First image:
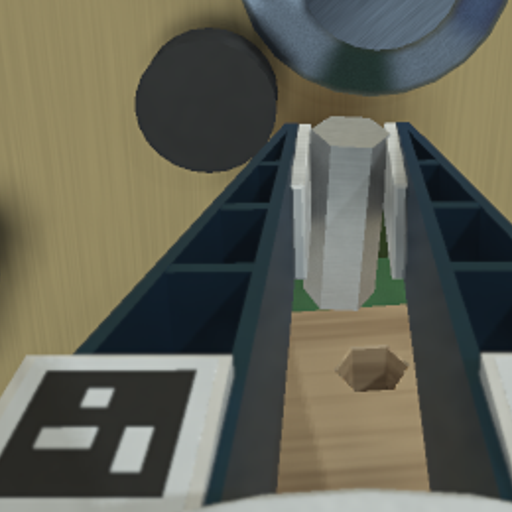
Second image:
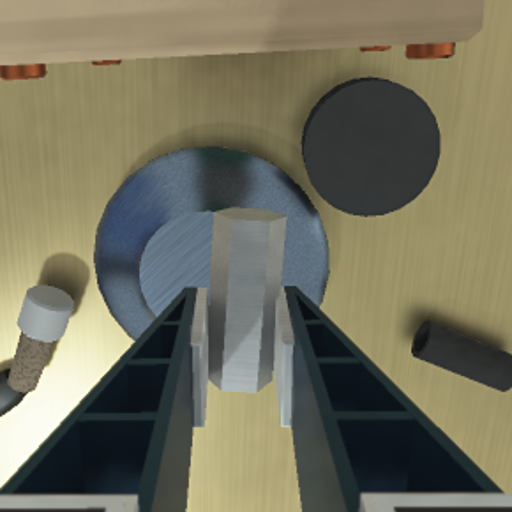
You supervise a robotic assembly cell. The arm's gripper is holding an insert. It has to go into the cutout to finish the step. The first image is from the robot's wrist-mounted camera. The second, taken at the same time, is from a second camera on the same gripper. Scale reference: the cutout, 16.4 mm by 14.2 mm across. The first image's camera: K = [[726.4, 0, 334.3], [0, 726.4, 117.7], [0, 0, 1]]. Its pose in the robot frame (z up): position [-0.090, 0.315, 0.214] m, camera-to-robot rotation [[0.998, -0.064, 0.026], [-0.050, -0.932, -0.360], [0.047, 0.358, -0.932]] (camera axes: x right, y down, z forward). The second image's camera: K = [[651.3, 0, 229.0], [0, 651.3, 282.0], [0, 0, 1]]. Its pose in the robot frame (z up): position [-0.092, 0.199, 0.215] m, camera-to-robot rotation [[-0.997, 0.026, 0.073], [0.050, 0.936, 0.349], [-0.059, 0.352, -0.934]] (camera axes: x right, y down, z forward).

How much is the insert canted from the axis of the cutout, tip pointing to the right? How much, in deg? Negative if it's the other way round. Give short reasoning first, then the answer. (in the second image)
Tip at (250, 214)
30 mm back along its center line: (240, 357)
If it were straight, that would be at (255, 353)
The difference has a component of 16.0 px to the left
At about 4.8 px/mm, that's 16.0 / 4.8 = 3.3 mm
Its rear end leans asin(3.3 / 30) = 6° that way, so its tip points to the right
So: 6

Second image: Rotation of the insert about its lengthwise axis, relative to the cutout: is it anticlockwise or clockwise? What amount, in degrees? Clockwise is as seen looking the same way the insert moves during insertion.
3 deg clockwise

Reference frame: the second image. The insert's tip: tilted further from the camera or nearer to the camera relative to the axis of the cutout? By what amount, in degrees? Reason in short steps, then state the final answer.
Tip at (250, 214)
30 mm back along its center line: (240, 357)
If it were straight, that would be at (255, 353)
The difference has a component of 4.0 px nearer to the camera
At about 2.18 px/mm, that's 4.0 / 2.18 = 1.8 mm
Its rear end leans asin(1.8 / 30) = 3° that way, so its tip points further from the camera
So: 3 deg further

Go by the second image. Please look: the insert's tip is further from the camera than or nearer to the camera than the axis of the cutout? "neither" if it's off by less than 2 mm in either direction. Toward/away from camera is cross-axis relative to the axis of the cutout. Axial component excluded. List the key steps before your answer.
The second image: tip at (250, 214), cutout at (211, 50)
The first image: tip at (338, 289), cutout at (371, 367)
Let g be the gap along the axis, d the offset away from the second image's camera, and s the offset to the right in the second image
s ≈ 6.0 mm
In the second image it looks 30.1 mm out along the axis: 1.0 g - 0.01 d = 30.1
In the first image it looks 14.7 mm out along the axis: 0.76 g + 0.64 d = 14.7
Solving: g = 30.0 mm, d = -12.6 mm
So: Nearer
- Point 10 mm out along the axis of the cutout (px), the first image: (370, 331)
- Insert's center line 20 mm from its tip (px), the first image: (345, 203)
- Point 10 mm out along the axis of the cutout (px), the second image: (214, 103)
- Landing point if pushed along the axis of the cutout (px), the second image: (243, 50)
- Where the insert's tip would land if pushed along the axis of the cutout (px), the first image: (345, 408)

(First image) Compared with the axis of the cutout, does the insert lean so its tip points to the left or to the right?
Left
